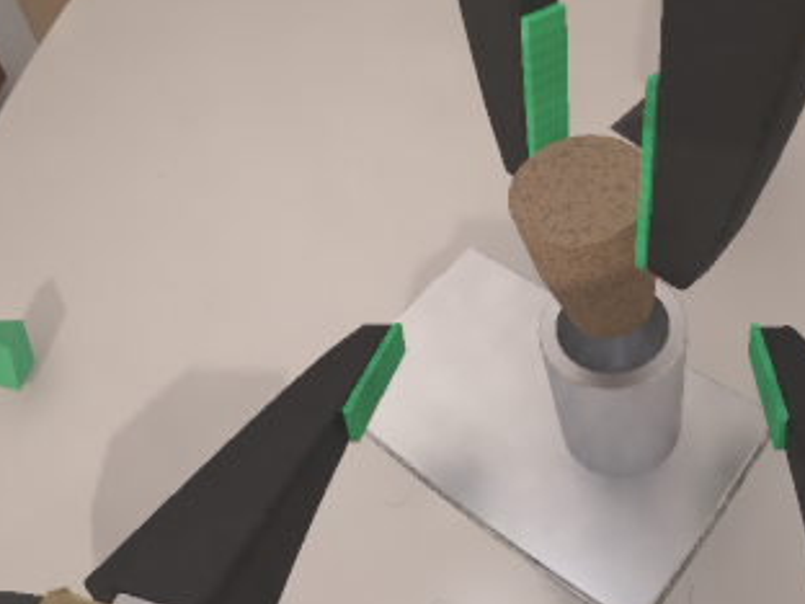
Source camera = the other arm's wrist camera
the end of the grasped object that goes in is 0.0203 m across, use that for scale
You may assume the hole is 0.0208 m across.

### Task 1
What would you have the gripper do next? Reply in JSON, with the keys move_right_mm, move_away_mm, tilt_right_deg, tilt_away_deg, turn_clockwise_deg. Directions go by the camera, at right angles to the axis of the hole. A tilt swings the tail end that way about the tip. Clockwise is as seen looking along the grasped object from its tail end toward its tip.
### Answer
{"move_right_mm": 0.1, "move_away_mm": -3.7, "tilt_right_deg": 6, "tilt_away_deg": 5, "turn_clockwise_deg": 0}

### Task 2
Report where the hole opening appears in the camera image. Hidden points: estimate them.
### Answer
(612, 325)

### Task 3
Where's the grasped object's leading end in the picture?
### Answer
(610, 300)

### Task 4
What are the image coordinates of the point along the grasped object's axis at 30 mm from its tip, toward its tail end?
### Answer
(580, 190)

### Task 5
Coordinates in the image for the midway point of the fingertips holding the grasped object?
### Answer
(600, 219)

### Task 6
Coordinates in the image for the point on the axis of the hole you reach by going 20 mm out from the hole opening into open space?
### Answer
(606, 252)

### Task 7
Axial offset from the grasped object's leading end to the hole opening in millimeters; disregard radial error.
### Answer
2.6 mm

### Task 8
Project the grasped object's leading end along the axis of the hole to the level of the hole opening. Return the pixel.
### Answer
(610, 308)

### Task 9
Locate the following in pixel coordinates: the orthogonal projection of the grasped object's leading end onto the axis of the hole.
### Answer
(611, 316)
